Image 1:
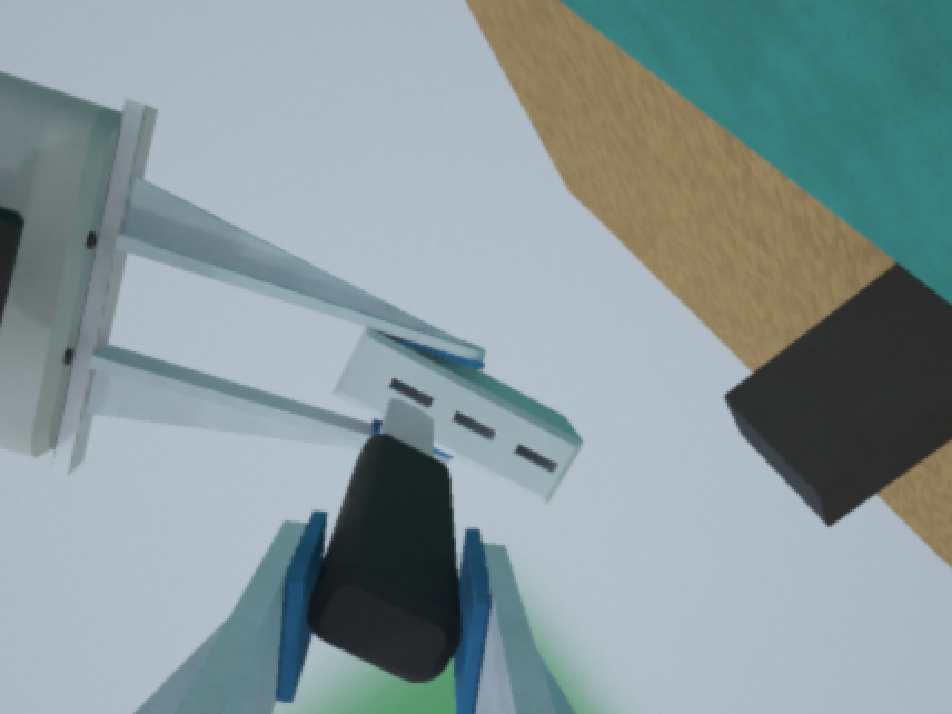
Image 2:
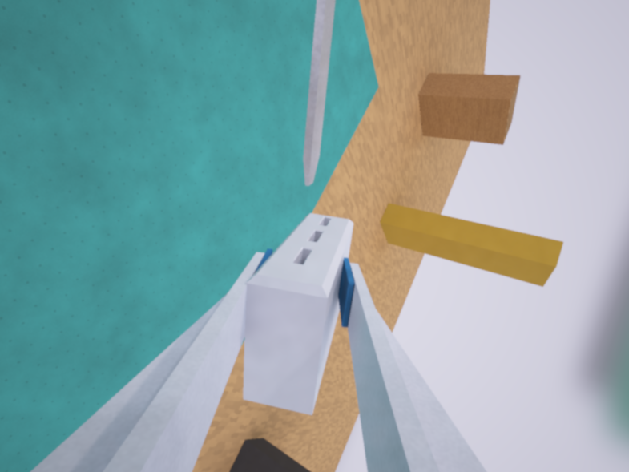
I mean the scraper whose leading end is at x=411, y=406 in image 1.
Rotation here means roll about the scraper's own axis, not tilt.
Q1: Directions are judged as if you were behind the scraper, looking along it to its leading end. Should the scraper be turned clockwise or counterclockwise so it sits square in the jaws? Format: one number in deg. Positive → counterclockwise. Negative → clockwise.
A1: 21.2
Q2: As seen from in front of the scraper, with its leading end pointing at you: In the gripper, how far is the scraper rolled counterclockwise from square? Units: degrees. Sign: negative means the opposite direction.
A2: 21.2
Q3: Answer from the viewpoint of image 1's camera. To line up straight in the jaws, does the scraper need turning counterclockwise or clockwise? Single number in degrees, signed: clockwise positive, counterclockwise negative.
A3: -21.2
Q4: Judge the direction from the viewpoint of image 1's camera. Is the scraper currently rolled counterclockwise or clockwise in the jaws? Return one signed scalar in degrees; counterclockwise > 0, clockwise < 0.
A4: -21.2
